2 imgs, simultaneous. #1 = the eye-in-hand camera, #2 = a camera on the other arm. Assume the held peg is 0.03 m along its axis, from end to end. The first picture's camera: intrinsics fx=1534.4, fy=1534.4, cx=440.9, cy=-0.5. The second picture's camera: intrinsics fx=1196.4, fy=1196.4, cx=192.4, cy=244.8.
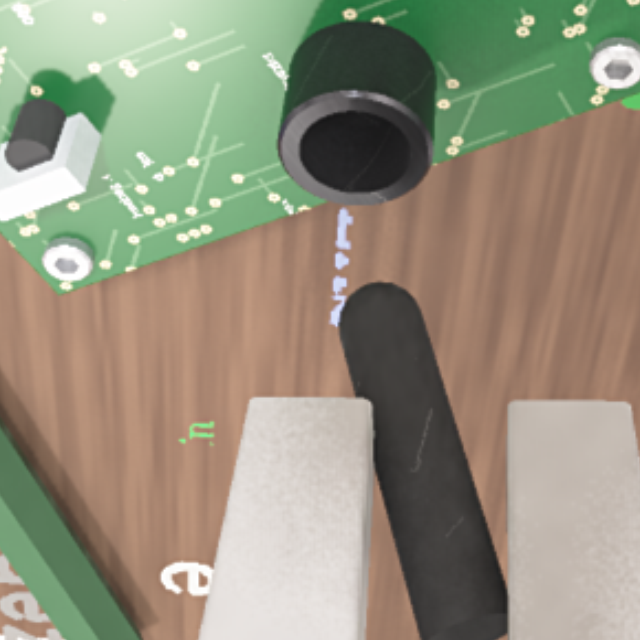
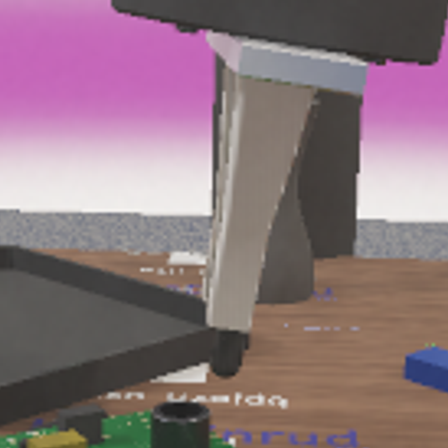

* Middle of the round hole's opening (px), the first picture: [354, 153]
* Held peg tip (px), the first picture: [370, 289]
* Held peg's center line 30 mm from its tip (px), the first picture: [469, 631]
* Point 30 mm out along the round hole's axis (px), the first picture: [324, 441]
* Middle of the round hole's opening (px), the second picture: [181, 410]
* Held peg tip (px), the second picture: [222, 378]
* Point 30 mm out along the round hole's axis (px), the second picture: [182, 282]
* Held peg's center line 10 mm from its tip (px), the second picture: [231, 335]
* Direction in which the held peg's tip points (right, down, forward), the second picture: [-0.21, 0.97, -0.09]
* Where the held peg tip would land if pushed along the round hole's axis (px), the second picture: [221, 407]
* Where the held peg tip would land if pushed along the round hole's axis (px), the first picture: [375, 229]

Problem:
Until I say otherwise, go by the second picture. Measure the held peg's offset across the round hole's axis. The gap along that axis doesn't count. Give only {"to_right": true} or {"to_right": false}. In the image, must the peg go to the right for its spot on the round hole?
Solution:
{"to_right": false}

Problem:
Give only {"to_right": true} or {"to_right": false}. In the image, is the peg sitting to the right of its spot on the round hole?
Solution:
{"to_right": true}

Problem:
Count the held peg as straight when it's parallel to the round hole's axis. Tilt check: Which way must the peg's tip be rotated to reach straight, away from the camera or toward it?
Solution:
The tip must be rotated 18.3° away from the camera.

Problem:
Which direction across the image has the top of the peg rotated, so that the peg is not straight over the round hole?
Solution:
Right

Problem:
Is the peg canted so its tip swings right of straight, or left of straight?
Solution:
Left

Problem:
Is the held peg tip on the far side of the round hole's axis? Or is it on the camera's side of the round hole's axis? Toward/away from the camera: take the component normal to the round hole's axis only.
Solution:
Far side

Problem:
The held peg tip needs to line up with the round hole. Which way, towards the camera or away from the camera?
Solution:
Towards

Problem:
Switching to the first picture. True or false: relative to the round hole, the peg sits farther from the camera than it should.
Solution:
True

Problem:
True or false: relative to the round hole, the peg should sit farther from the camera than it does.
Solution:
False
